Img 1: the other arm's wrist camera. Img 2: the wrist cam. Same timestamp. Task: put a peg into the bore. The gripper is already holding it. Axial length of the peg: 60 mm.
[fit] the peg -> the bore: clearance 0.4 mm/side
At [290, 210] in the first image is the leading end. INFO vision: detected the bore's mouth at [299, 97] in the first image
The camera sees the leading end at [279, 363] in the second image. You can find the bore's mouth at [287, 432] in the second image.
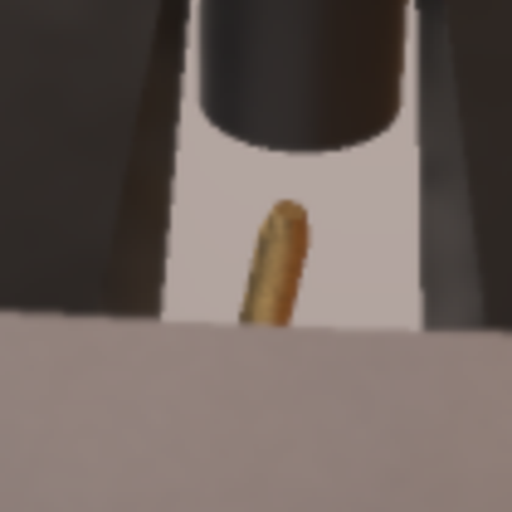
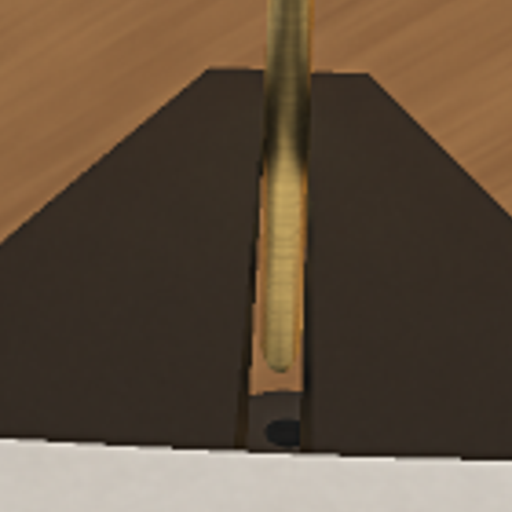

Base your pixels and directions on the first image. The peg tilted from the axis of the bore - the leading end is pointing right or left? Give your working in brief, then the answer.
Leading end at [290, 210]
10 mm back along its center line: [268, 305]
If it were straight, that would be at [287, 307]
The difference has a component of 18.9 px left
At about 11.86 px/mm, that's 18.9 / 11.86 = 1.6 mm
Its rear end leans asin(1.6 / 10) = 9° that way, so its leading end points right
So: Right
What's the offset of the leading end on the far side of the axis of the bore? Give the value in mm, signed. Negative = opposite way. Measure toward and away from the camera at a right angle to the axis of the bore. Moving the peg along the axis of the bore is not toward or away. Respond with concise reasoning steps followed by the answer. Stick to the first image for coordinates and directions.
The first image: leading end at [290, 210], bore at [299, 97]
The second image: leading end at [279, 363], bore at [287, 432]
Let g be the gap along the axis, d the offset away from the first image's camera, and s the offset to the right in the first image
s ≈ -0.4 mm
In the first image it looks 9.2 mm out along the axis: 0.85 g - 0.52 d = 9.2
In the second image it looks -1.1 mm across the axis (right is positive): 1.0 d = -1.1
Solving: g = 10.2 mm, d = -1.1 mm
So: -1.1
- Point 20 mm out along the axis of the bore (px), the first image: [292, 298]
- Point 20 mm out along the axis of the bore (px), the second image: [292, 287]
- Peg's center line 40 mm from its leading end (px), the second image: [288, 62]
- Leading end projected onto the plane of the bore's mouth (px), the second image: [277, 434]
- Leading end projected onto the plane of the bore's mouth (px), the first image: [294, 105]
